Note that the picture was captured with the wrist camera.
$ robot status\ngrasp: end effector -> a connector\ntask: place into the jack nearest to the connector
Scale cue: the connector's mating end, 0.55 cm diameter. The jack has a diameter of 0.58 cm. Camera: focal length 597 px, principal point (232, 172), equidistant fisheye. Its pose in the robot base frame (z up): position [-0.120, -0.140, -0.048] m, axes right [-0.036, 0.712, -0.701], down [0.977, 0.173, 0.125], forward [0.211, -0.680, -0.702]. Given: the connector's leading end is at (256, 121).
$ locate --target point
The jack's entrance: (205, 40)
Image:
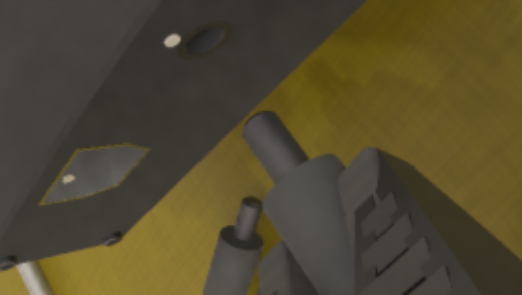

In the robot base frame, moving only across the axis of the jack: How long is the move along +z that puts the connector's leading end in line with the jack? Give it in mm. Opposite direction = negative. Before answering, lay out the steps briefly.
Move right ≈ -0.9 mm, along [-0.51, 0.59, -0.63]
Move to the far side ≈ -5.7 mm, along [0.41, -0.48, -0.78]
z: -0.9 × -0.63 + -5.7 × -0.78 = 5.0 mm
Final answer: 5.0
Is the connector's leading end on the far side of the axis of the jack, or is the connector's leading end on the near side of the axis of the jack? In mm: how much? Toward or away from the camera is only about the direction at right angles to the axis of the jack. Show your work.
Tip at (256, 121), jack at (205, 40)
Gap along the axis ≈ 11.3 mm
Pushed straight in, it lands at (220, 54)
Its miss has a component of 19.4 px to the far side
Scale that way ≈ 3.41 px/mm
Offset = 19.4 / 3.41 = 5.7 mm
Final answer: Far side, 5.7 mm
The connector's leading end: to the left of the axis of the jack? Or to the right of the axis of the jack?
Right
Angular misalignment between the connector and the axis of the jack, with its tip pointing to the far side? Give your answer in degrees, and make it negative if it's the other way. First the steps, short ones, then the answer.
If it were straight, the connector would be seen about 70° from end-on
It's seen about 63° from end-on
Its tail end leans 70 - 63 = 7° to the near side, so its tip points to the far side
Final answer: 7
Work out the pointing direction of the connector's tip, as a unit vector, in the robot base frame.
[-0.64, -0.77, -0.04]
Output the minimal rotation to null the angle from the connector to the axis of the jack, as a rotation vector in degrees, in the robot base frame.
[-1, 2, -10]
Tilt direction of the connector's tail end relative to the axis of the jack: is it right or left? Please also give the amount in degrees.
Right, 6°
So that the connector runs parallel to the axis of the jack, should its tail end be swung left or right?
Left
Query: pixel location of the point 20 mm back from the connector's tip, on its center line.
(341, 241)
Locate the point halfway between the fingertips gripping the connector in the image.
(331, 218)
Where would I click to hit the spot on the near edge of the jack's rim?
(199, 31)
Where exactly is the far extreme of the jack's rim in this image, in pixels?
(210, 49)
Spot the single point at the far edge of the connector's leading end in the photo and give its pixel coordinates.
(259, 126)
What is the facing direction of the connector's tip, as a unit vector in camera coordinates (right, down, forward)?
[-0.50, -0.76, 0.42]
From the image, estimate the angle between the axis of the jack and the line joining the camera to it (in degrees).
61°
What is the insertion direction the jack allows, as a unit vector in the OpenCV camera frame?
[-0.44, -0.85, 0.28]
